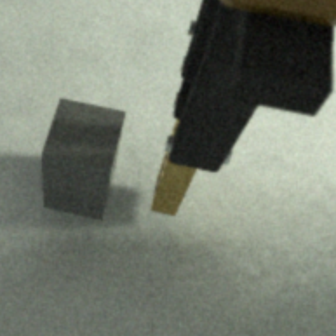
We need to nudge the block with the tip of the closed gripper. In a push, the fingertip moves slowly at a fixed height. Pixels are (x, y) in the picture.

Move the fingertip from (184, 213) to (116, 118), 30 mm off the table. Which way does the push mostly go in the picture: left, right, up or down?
up

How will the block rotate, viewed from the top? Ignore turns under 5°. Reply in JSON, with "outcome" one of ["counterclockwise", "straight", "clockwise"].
{"outcome": "counterclockwise"}
